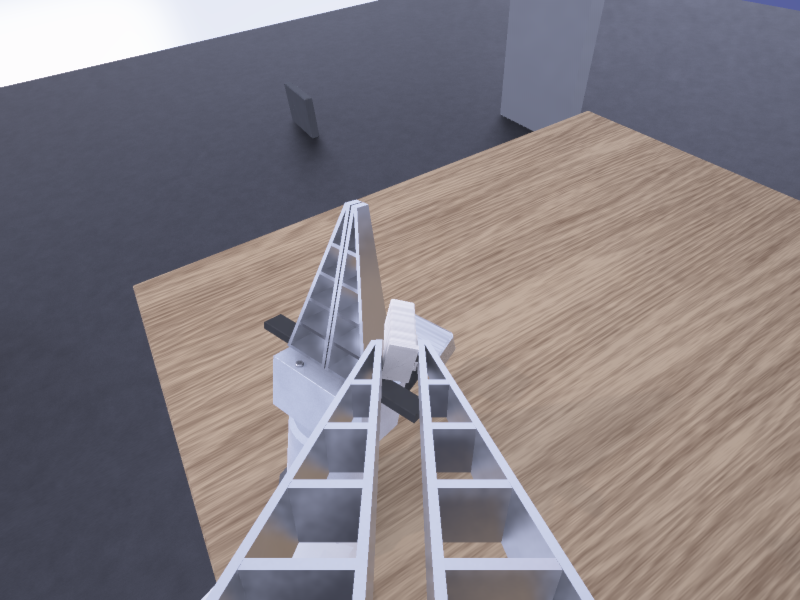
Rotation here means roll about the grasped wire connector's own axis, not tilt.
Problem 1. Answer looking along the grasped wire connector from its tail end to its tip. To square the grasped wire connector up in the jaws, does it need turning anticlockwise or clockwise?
Anticlockwise
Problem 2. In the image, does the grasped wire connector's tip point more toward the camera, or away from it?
Away
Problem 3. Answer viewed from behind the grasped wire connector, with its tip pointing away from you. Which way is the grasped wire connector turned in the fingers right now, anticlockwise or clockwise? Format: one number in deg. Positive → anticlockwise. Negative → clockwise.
-13
